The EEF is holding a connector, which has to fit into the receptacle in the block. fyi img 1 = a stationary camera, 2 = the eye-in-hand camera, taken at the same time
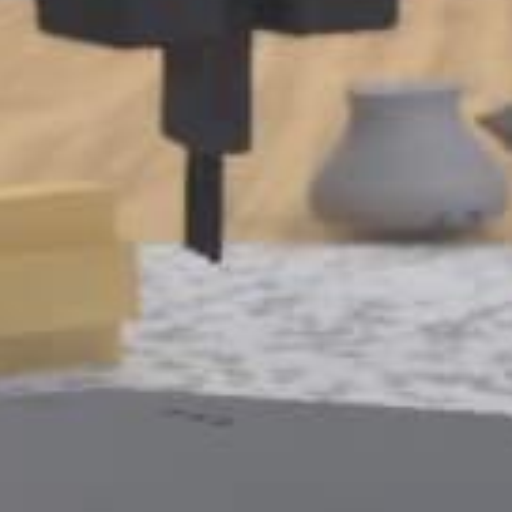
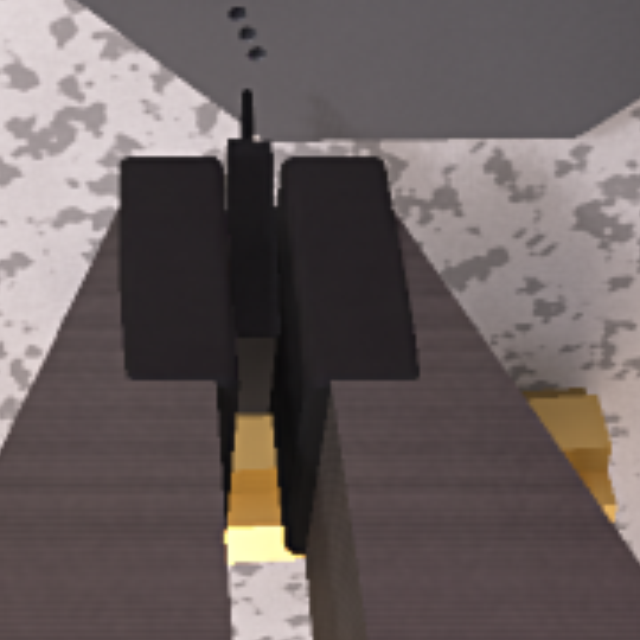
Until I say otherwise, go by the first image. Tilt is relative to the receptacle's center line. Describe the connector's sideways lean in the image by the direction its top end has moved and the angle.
Right, 4°

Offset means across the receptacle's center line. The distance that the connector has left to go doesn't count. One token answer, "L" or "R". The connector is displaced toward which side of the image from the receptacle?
R
